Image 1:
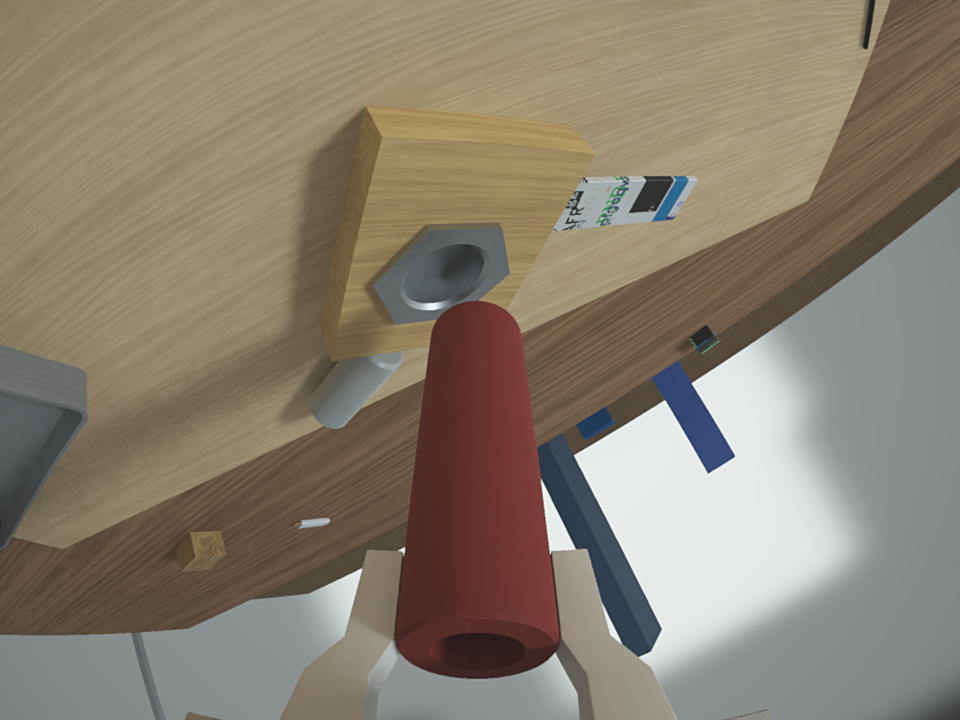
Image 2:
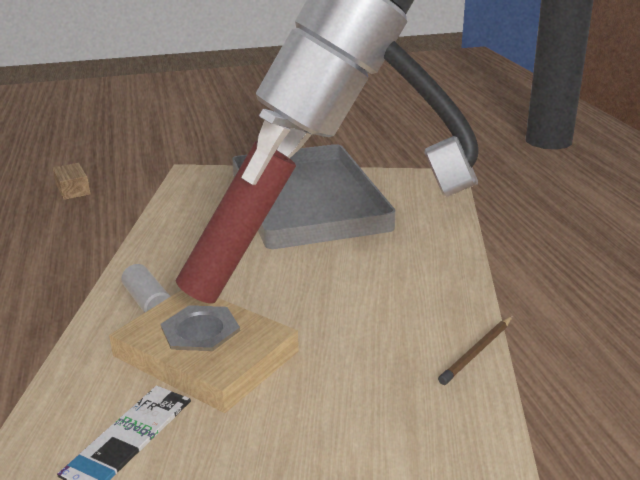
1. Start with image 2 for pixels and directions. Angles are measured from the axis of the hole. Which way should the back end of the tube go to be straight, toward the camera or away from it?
Toward the camera, by 7°.

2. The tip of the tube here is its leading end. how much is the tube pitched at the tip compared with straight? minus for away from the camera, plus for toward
+7°

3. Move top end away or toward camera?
toward

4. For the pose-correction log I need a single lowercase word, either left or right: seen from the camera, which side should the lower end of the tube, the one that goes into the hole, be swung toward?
right
